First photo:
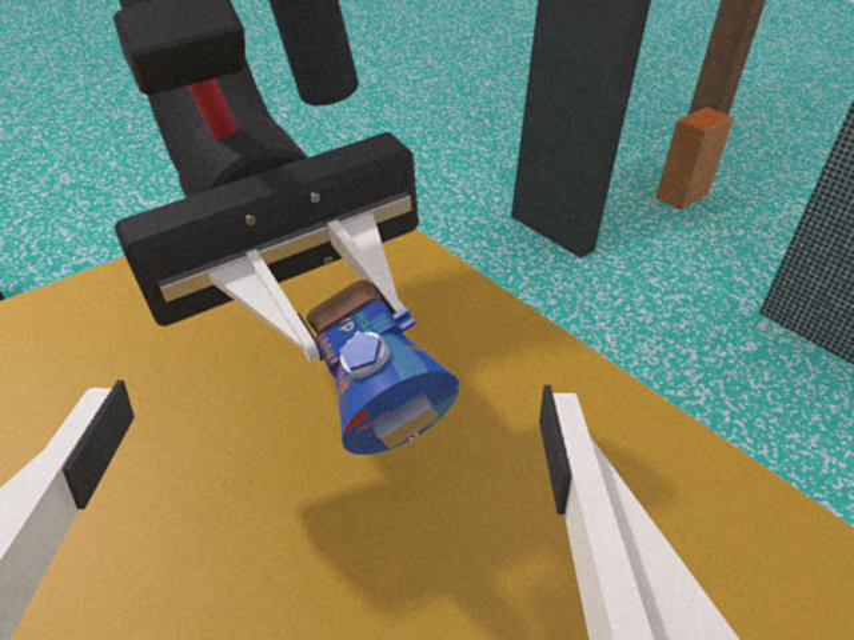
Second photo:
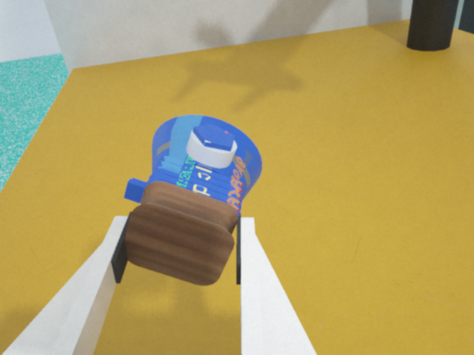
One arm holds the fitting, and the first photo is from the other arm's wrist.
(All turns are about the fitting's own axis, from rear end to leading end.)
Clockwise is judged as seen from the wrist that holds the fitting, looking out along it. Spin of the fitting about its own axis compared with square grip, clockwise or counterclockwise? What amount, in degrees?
clockwise, 19°

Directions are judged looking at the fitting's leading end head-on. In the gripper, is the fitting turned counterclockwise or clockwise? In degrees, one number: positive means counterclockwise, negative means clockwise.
19

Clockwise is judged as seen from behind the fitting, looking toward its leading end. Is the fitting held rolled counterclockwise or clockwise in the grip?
clockwise

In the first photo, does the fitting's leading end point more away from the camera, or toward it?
toward
